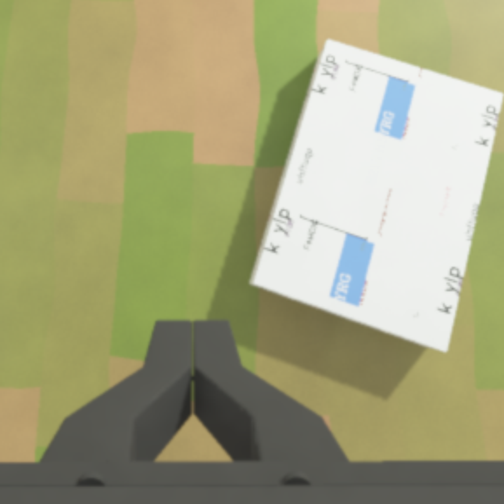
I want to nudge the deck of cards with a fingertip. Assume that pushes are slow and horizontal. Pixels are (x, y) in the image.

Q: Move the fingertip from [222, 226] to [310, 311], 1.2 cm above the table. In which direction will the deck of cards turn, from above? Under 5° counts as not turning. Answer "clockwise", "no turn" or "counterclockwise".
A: counterclockwise
